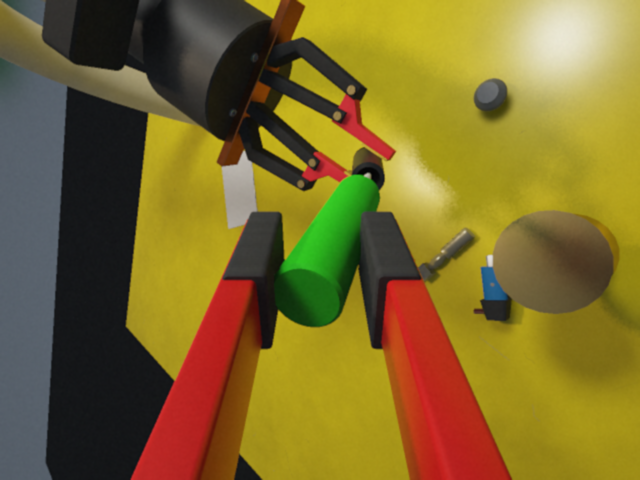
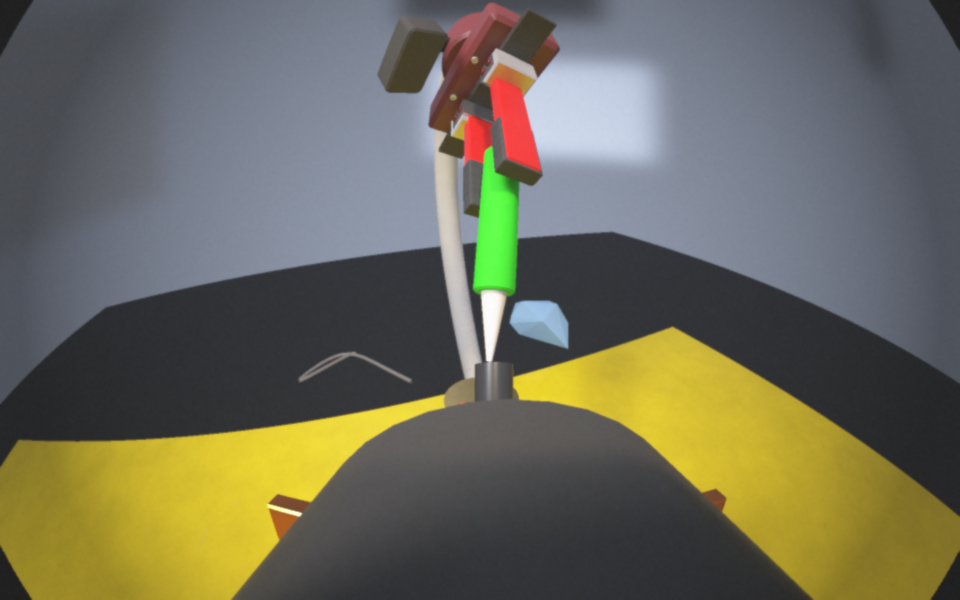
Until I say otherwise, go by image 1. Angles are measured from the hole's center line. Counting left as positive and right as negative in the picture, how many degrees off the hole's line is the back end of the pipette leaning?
9°
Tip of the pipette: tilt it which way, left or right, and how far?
9° to the left
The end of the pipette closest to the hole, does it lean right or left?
It leans right.
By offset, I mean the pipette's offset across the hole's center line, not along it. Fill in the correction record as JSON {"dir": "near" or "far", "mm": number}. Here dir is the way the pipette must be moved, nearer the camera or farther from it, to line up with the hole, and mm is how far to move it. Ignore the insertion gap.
{"dir": "far", "mm": 2.2}
